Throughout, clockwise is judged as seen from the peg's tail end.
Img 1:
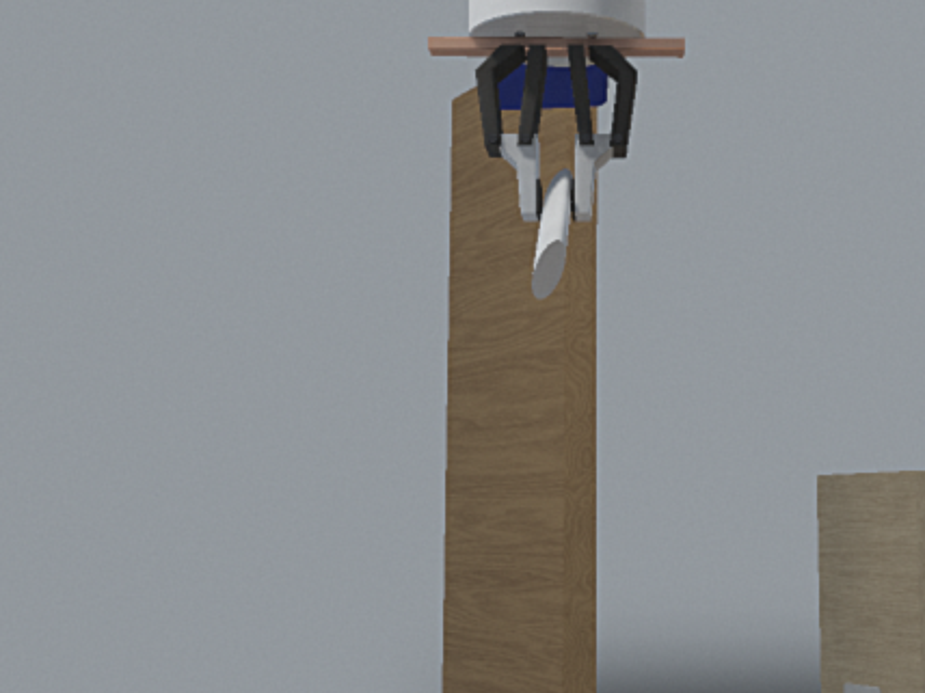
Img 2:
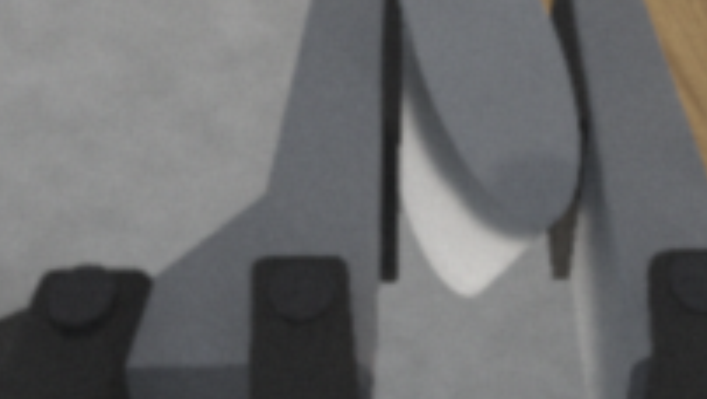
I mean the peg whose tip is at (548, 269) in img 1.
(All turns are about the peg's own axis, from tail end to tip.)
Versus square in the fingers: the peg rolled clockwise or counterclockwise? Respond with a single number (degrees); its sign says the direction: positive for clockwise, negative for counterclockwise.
-19.5
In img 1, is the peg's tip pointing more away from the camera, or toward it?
Toward
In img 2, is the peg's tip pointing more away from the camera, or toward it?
Away
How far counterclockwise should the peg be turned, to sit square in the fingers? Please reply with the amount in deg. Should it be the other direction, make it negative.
-19.5
